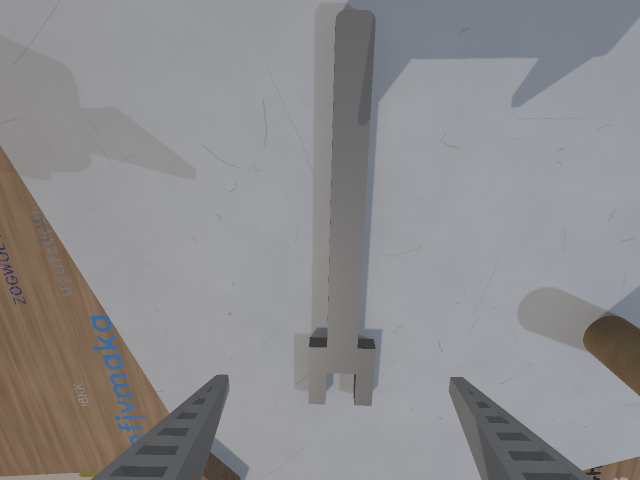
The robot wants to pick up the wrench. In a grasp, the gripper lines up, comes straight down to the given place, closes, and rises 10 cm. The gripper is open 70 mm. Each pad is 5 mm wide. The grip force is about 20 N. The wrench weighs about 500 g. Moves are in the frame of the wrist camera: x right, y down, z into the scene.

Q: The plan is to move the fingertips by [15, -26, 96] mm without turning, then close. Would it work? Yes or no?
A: No

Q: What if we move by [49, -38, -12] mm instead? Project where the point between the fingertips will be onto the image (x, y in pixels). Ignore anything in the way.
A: [514, 266]

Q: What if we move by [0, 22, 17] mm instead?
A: [335, 425]

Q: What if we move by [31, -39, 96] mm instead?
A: [383, 250]

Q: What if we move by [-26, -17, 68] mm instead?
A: [280, 295]
